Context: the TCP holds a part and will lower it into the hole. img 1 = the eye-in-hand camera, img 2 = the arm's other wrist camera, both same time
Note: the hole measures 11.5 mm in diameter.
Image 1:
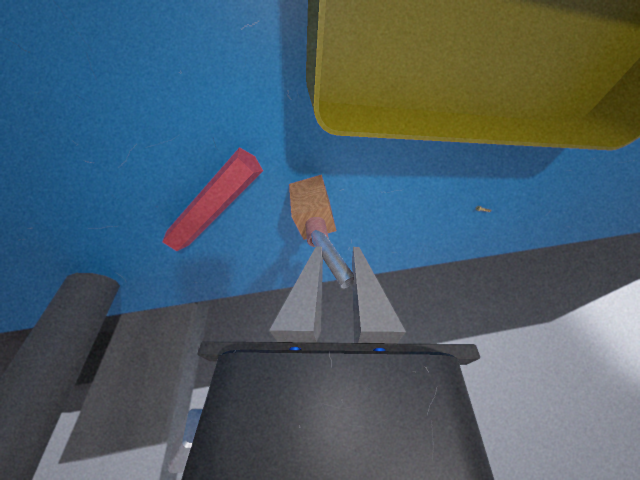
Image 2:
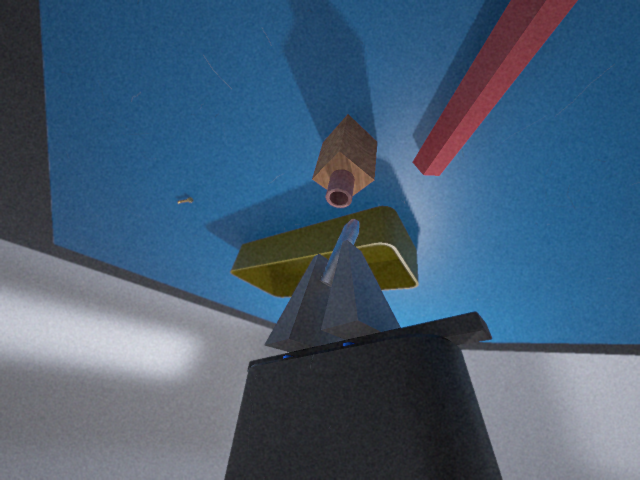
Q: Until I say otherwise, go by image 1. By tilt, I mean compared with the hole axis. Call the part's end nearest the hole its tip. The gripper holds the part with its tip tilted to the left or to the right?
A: The tip is tilted to the left.
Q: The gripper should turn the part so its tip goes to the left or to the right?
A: So the tip goes to the right.
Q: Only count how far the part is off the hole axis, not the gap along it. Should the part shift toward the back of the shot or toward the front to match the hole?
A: Toward the back
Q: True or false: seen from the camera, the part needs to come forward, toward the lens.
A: False
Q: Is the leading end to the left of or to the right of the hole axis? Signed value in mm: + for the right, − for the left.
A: -1.2
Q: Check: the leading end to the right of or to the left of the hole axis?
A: left
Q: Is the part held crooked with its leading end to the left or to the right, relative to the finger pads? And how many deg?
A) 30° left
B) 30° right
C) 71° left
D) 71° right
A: A
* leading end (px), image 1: [315, 233]
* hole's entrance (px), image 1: [318, 240]
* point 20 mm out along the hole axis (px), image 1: [321, 262]
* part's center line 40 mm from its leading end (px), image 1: [345, 278]
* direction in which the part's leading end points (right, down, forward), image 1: [-0.49, -0.69, 0.54]
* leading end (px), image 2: [355, 221]
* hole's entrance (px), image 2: [338, 199]
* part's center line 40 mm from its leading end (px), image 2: [329, 279]
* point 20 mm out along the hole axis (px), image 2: [333, 225]
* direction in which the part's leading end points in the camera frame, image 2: [0.40, -0.87, 0.29]
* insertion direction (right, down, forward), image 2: [0.15, -0.84, 0.52]
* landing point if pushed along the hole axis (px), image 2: [356, 213]
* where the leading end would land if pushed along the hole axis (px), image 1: [313, 226]
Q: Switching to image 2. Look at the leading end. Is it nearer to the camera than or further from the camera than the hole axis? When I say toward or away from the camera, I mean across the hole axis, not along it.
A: further
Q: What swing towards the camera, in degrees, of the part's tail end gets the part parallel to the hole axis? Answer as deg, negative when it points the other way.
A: 14
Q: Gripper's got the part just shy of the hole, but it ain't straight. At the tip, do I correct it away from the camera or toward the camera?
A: Away
